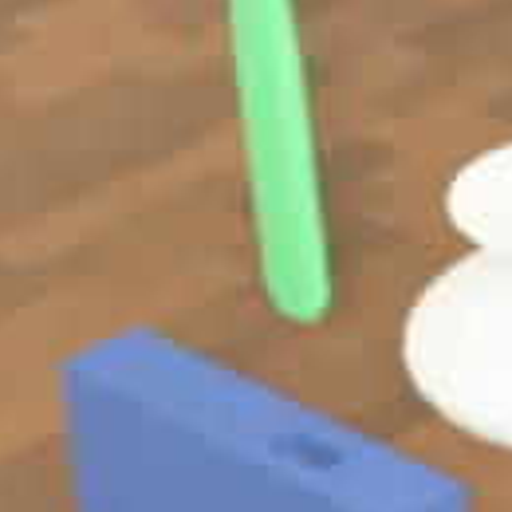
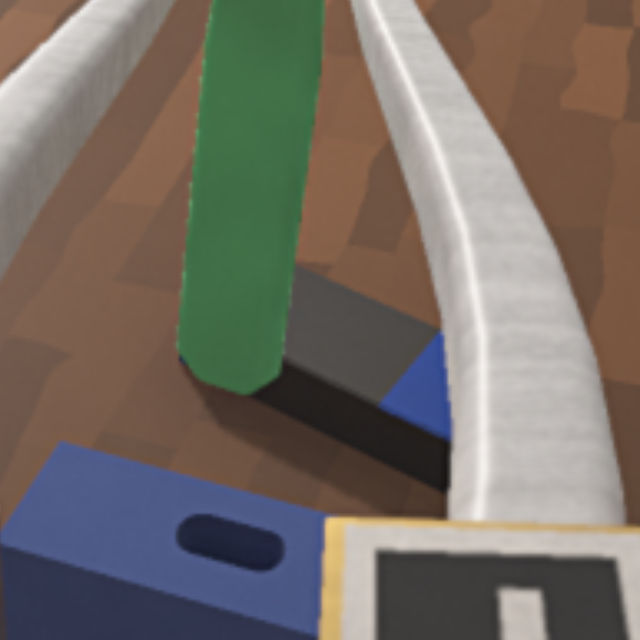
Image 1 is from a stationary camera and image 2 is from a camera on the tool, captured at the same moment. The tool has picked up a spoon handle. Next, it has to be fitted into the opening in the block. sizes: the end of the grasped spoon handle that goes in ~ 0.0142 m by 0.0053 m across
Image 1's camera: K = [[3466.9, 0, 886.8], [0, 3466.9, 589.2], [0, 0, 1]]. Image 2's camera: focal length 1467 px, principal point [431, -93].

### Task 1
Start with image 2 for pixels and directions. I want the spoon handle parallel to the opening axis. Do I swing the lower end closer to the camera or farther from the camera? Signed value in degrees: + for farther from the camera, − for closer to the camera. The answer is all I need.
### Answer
-1
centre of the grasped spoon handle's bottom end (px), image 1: [300, 313]
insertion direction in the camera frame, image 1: [-0.04, 0.83, 0.55]
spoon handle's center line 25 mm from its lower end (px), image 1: [284, 187]
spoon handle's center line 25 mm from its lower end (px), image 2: [243, 229]
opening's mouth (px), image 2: [230, 542]
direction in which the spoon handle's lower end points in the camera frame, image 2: [-0.15, 0.88, 0.45]

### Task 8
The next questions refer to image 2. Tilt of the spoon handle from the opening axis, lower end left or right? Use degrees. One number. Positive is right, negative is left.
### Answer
-4

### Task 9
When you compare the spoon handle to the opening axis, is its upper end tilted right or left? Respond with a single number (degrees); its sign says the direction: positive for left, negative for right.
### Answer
-4
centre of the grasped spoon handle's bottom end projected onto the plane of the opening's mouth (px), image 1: [310, 452]
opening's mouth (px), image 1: [306, 450]
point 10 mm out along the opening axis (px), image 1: [303, 404]

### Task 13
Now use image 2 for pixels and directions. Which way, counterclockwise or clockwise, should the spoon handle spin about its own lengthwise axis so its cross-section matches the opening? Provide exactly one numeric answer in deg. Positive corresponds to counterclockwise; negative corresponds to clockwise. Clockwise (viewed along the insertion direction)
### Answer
2
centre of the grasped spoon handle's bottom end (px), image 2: [225, 378]
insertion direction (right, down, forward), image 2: [-0.07, 0.90, 0.44]
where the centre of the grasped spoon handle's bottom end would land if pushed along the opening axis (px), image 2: [223, 539]
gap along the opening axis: 2.96 cm

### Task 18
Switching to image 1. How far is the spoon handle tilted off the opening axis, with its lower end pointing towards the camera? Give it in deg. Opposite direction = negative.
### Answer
3
